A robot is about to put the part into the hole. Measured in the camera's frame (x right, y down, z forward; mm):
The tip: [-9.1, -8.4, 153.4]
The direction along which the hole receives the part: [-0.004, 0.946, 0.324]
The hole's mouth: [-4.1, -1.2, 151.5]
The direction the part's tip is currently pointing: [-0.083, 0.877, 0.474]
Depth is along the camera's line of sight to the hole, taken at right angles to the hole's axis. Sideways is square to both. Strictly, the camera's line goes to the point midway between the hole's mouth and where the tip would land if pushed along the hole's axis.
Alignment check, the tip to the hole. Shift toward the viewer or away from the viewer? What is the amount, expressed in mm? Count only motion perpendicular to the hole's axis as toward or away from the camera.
toward, 4 mm

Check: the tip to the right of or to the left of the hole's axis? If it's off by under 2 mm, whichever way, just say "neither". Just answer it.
left

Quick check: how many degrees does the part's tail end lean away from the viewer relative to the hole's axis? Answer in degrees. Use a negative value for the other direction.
-10

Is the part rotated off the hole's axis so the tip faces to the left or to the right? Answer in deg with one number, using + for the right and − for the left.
-4
